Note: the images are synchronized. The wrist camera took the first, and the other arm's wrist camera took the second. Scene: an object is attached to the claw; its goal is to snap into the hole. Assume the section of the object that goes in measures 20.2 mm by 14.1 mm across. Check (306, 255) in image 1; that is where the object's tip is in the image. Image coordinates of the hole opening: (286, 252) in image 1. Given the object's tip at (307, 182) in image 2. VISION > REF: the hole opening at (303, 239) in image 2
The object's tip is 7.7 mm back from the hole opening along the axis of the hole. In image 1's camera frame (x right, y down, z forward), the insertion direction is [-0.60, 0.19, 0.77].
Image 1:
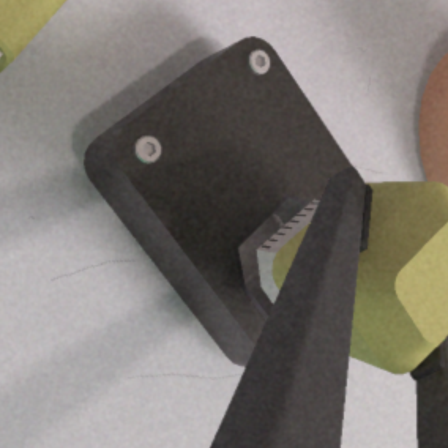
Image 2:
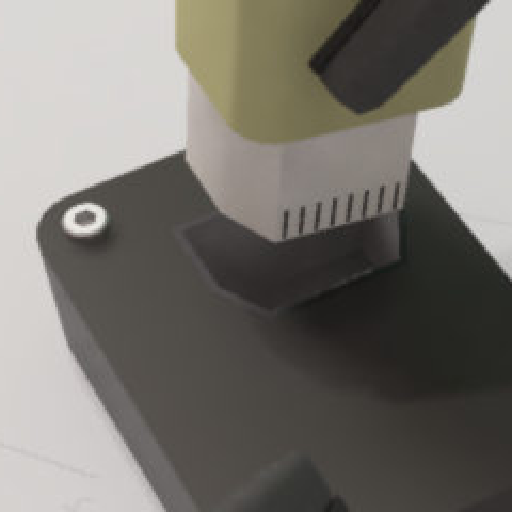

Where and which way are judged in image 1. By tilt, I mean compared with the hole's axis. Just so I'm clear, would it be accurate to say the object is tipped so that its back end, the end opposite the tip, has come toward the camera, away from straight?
Yes
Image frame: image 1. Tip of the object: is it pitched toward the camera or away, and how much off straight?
Away, 7°
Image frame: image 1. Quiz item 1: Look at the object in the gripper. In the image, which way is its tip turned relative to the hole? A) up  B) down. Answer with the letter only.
A
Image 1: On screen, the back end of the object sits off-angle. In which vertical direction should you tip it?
Up
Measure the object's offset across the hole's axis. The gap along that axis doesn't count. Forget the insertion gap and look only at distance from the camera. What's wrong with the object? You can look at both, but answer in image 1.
Too close to the camera.
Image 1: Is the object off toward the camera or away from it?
toward
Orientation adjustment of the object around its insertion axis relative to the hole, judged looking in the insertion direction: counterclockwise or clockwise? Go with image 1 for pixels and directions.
counterclockwise
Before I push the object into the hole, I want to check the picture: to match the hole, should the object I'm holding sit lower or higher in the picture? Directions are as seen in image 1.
higher
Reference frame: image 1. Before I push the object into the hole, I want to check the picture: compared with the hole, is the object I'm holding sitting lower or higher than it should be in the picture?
lower
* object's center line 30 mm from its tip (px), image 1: (403, 272)
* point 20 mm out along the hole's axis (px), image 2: (290, 90)
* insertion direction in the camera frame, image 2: [0.01, 0.55, 0.84]
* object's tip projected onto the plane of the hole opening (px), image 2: (311, 236)
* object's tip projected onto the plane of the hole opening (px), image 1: (283, 256)
